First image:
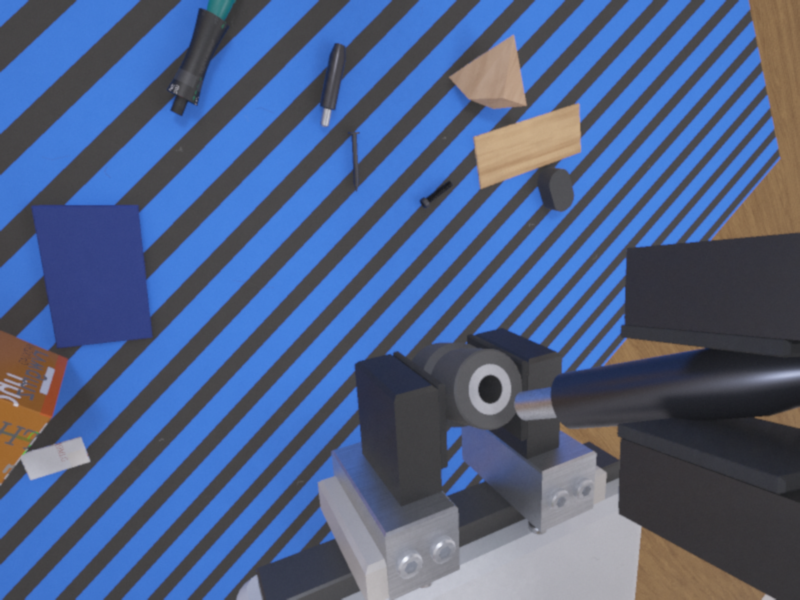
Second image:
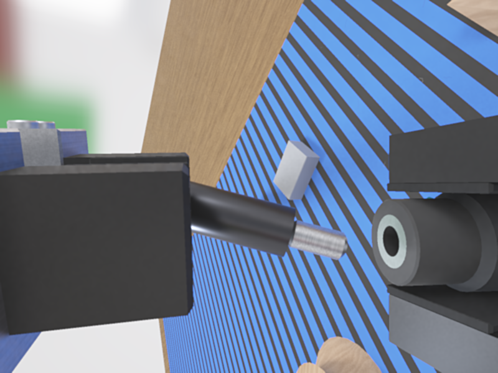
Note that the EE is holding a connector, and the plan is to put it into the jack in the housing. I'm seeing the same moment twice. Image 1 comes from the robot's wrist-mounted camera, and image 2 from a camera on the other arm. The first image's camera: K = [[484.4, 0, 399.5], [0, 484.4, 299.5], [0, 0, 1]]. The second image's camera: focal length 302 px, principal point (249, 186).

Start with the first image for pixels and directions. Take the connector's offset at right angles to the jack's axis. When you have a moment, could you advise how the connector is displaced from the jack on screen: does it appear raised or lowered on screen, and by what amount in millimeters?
Lowered, 2.4 mm

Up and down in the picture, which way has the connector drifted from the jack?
Down

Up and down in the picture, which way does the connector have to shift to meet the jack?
Up

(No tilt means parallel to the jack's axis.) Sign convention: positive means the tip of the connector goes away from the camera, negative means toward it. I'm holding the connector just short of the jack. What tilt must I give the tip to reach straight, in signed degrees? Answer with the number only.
11

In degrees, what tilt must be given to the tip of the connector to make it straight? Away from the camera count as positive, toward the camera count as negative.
+11°

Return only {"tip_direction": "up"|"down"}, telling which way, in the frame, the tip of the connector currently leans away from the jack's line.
{"tip_direction": "down"}

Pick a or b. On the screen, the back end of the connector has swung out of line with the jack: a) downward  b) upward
b

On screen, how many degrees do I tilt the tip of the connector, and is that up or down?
13°, up
